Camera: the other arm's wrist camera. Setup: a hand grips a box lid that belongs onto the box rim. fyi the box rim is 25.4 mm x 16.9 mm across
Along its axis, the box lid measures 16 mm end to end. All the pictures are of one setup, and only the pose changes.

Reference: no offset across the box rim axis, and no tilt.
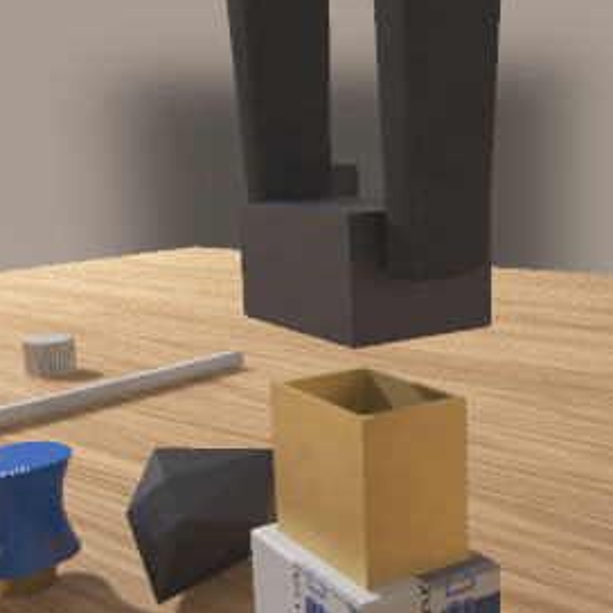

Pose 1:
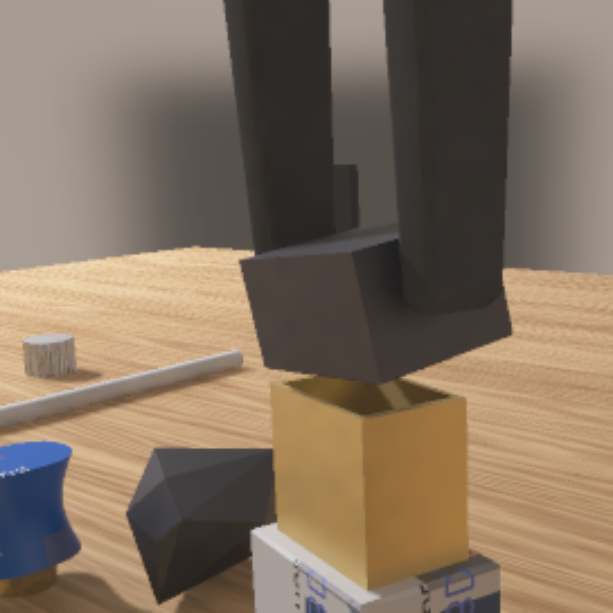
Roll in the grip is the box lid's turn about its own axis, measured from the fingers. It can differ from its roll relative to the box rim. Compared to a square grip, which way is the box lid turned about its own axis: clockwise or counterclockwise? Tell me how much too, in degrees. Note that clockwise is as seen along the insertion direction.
0 degrees
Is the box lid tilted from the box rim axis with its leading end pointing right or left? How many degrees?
Right, 11 degrees
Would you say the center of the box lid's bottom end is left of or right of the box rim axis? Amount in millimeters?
Right, 3 mm
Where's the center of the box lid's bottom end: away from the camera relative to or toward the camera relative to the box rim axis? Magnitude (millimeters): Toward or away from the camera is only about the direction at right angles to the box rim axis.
Toward, 2 mm
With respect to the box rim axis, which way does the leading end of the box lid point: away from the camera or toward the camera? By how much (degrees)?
Toward, 1 degree
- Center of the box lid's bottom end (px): (382, 353)

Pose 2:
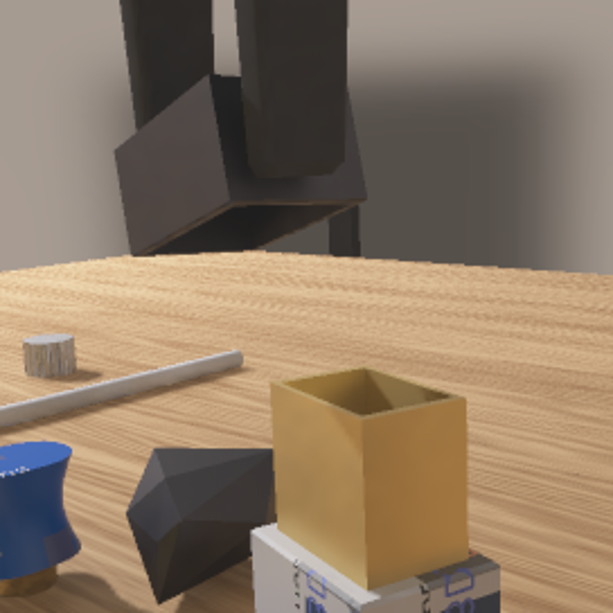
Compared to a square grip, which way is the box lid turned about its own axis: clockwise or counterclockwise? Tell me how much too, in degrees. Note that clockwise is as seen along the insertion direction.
Counterclockwise, 6 degrees
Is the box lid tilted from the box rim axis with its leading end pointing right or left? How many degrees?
Right, 7 degrees
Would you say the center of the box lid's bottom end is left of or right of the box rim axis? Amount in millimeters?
Left, 16 mm
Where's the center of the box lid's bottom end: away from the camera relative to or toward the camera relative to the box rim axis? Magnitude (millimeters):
Away, 6 mm
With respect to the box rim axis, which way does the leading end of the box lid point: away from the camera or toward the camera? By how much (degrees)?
Toward, 16 degrees
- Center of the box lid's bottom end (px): (244, 230)

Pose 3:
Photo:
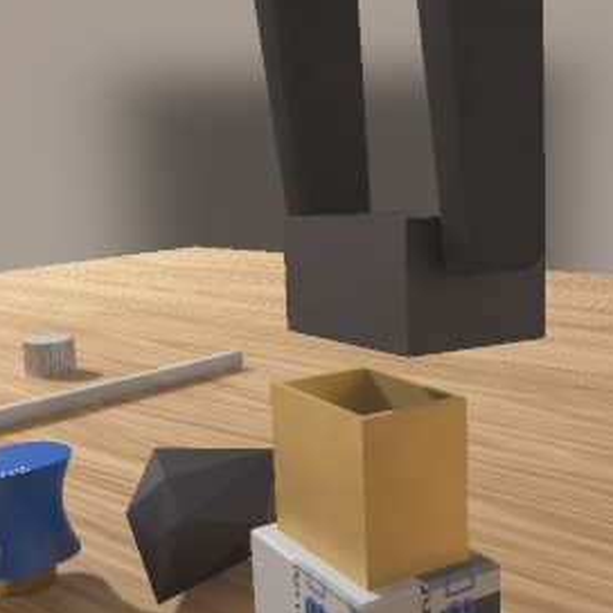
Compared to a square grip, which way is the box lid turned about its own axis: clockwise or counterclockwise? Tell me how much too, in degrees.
0 degrees
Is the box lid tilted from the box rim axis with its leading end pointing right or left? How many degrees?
0 degrees
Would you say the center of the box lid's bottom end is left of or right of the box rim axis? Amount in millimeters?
Right, 7 mm
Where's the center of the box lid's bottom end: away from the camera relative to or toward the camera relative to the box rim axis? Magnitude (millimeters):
Toward, 3 mm
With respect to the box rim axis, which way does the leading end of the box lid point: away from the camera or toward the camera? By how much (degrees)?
Toward, 3 degrees
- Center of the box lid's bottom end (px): (409, 334)

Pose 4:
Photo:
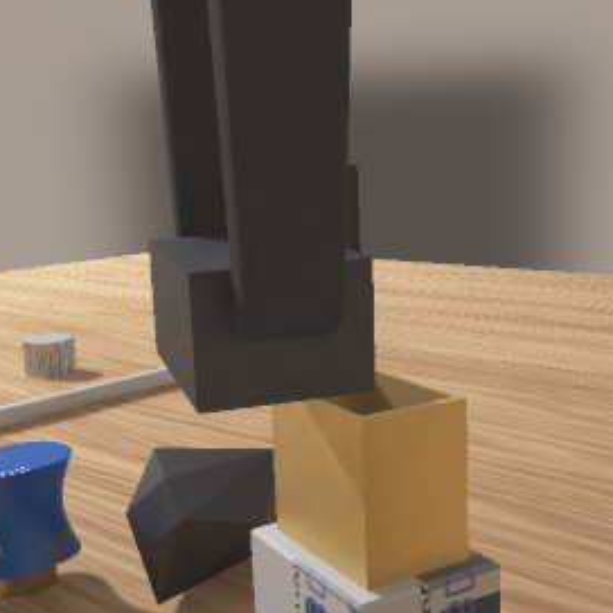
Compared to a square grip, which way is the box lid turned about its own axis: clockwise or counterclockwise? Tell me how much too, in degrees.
0 degrees
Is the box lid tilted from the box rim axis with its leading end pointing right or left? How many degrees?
0 degrees
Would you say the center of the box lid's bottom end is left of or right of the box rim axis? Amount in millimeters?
Left, 14 mm
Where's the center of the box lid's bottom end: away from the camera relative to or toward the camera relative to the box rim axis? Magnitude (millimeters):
Toward, 8 mm
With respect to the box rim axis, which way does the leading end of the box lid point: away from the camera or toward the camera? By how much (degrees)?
Away, 2 degrees
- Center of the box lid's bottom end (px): (257, 371)

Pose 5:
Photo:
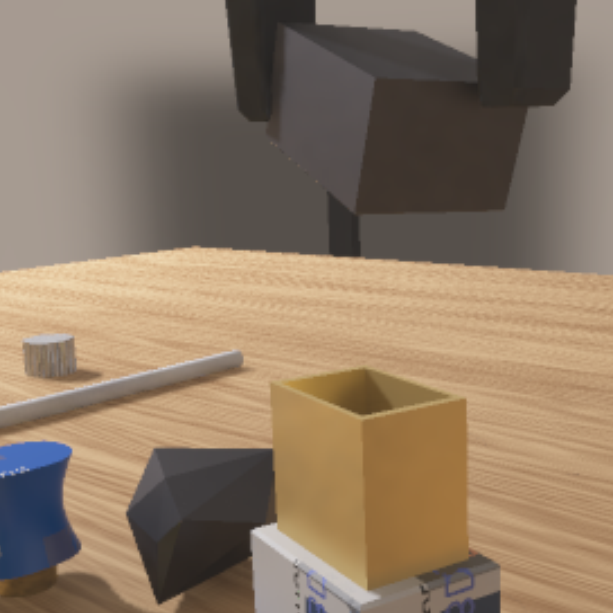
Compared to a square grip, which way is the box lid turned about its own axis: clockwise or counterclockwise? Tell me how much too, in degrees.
Clockwise, 22 degrees
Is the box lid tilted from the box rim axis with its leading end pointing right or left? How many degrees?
Left, 10 degrees
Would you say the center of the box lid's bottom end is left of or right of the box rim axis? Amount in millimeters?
Right, 3 mm
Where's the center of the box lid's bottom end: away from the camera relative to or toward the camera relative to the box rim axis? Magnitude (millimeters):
Away, 1 mm
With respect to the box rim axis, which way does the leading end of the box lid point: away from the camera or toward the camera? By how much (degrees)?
Away, 16 degrees
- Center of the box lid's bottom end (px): (378, 173)
